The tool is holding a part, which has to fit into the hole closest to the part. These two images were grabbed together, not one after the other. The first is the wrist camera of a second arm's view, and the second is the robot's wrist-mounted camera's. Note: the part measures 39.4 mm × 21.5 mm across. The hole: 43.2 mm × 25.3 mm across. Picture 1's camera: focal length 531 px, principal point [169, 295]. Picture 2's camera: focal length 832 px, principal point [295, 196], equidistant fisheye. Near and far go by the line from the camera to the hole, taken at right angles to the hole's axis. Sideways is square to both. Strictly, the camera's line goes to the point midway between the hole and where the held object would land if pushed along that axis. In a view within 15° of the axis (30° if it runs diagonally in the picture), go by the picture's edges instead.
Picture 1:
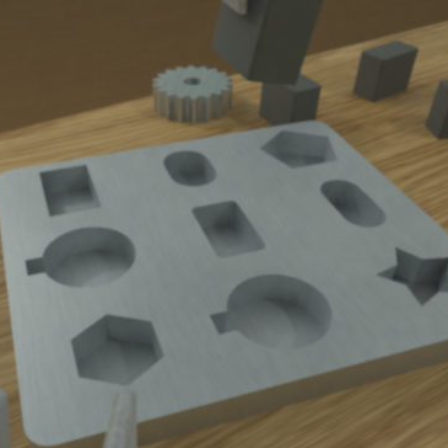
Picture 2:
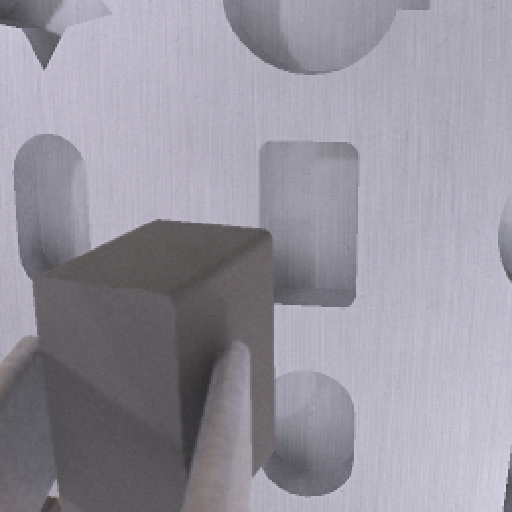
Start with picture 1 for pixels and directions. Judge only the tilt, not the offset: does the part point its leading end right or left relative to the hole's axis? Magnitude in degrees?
left, 11°
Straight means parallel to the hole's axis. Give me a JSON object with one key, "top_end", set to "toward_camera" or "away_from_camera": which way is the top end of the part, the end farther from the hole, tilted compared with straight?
{"top_end": "away_from_camera"}
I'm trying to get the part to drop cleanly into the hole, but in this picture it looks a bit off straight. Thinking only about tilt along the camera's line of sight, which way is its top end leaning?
Away from the camera
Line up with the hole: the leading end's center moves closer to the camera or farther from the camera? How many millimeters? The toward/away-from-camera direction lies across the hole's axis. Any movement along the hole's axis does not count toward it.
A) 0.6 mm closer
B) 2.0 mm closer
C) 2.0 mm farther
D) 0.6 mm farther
B
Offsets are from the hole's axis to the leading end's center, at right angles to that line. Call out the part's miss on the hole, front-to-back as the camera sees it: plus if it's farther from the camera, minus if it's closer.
+2.0 mm
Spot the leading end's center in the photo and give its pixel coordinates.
[251, 65]
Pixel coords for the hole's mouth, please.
[227, 227]
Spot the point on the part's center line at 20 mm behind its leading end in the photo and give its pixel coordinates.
[266, 10]
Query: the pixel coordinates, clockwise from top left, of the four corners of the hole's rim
[189, 208], [234, 199], [268, 248], [218, 259]
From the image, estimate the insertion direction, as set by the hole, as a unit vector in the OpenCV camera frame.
[0.02, 0.72, 0.70]
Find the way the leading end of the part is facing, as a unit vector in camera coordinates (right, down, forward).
[-0.18, 0.76, 0.63]
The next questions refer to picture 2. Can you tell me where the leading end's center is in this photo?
[213, 339]
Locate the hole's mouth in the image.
[308, 225]
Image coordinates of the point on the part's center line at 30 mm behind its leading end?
[117, 418]
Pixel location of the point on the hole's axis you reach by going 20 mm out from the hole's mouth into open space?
[297, 246]
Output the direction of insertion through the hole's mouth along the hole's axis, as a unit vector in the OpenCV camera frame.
[0.14, -0.21, 0.97]
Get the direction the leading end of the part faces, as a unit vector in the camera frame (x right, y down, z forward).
[0.35, -0.21, 0.91]
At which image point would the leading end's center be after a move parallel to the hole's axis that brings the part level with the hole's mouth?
[286, 223]
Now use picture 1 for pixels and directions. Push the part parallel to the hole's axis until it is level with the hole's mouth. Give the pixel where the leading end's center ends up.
[237, 225]
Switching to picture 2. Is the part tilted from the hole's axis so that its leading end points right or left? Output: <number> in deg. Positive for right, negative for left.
10
